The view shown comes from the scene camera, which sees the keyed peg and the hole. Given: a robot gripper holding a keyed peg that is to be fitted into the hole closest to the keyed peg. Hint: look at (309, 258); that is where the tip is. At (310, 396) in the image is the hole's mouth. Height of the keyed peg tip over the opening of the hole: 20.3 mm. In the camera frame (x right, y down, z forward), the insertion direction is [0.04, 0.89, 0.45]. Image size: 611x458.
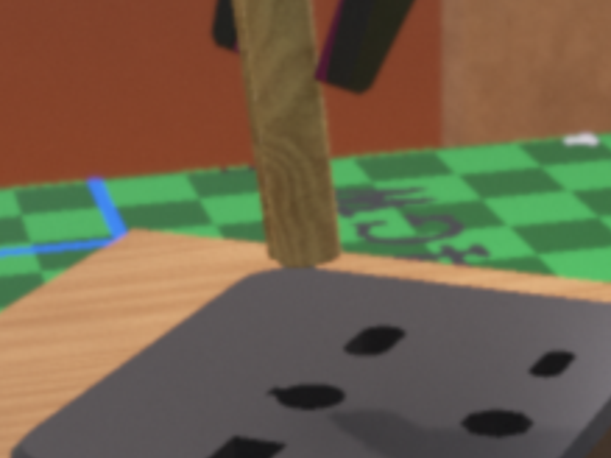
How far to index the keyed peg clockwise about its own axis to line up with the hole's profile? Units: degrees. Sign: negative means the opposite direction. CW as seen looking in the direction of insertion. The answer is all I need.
-7

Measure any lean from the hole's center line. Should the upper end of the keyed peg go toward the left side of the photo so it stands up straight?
No

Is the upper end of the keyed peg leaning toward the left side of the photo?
Yes

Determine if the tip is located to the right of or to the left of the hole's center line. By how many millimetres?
right, 0.3 mm

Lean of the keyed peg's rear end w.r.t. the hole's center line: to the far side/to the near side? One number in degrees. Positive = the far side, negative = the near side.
3

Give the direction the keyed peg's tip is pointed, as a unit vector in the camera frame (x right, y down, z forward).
[0.13, 0.91, 0.40]

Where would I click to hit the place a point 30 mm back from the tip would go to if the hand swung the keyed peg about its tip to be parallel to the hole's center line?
(303, 43)

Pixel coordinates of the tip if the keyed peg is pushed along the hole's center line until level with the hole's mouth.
(312, 394)
